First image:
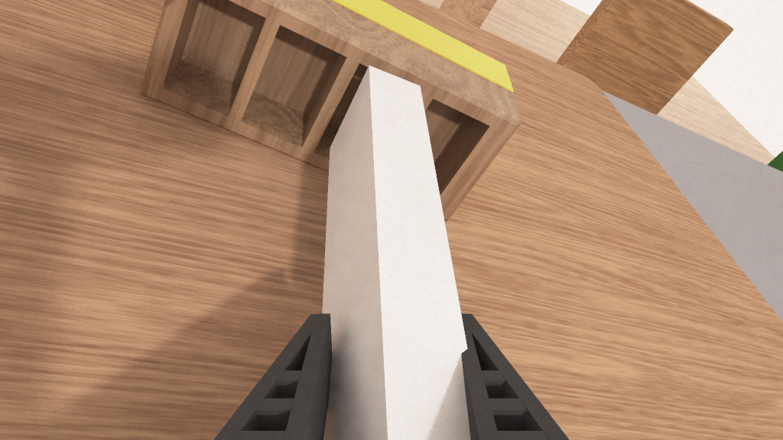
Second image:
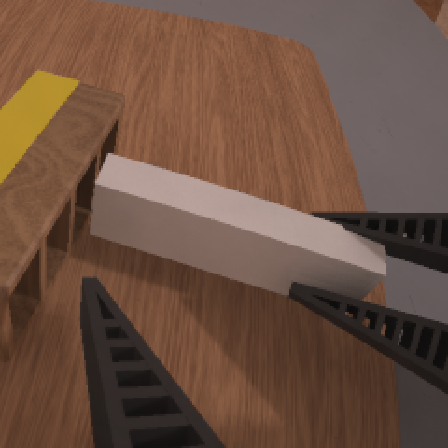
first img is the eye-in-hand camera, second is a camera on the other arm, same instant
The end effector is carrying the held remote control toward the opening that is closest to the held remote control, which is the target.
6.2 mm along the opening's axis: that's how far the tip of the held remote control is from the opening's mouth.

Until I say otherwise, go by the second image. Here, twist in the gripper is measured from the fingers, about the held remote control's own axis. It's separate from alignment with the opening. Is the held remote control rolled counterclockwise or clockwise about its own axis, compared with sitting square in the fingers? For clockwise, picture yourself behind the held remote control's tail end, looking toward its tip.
clockwise

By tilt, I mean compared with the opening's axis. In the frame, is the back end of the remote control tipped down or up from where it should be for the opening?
up

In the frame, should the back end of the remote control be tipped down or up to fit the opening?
down

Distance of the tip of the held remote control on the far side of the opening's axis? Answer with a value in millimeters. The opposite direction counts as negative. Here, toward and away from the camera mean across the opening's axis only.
-5

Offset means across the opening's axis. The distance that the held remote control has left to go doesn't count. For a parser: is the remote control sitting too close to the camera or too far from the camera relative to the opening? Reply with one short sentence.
It is too close to the camera.

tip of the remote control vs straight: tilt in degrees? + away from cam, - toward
-3°

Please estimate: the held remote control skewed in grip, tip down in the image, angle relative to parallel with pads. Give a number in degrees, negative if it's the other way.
3

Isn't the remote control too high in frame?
Yes

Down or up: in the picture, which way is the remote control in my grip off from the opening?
up

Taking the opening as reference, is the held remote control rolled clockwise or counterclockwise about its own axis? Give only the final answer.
counterclockwise

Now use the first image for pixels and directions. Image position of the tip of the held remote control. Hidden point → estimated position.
(373, 117)

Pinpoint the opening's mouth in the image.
(365, 123)

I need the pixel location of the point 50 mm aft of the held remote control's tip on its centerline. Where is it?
(378, 209)

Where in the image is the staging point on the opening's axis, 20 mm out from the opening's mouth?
(363, 153)

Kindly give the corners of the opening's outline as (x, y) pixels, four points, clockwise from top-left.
(359, 63), (421, 92), (370, 176), (313, 152)

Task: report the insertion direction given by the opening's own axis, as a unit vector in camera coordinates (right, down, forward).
[0.01, -0.63, 0.77]

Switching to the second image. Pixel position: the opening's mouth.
(84, 200)

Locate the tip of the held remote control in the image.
(98, 194)

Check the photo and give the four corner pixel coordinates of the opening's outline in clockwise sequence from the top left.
(97, 152), (91, 211), (71, 245), (76, 187)

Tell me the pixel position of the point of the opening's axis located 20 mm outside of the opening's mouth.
(124, 215)

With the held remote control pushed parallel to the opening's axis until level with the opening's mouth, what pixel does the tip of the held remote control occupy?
(85, 190)

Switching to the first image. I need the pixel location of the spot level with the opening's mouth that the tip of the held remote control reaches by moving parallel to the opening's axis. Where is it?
(373, 108)

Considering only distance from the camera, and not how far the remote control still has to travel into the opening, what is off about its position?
It is too close to the camera

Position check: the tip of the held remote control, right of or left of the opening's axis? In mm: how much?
right, 3 mm

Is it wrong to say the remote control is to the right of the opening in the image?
No
